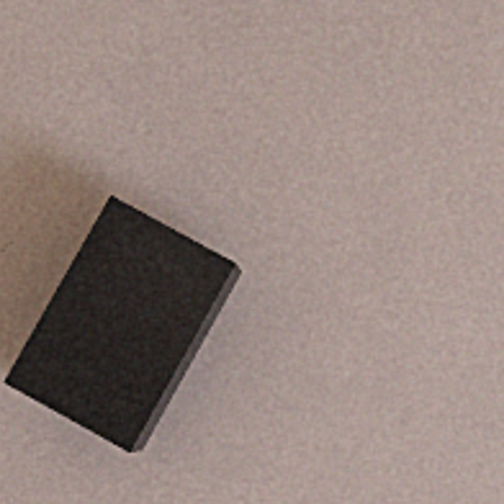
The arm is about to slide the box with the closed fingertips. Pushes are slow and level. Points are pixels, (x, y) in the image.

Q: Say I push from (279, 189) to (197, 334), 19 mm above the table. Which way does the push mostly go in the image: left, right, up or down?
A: down

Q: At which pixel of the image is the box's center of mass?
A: (127, 325)

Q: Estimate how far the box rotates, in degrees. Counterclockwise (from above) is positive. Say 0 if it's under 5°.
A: -28
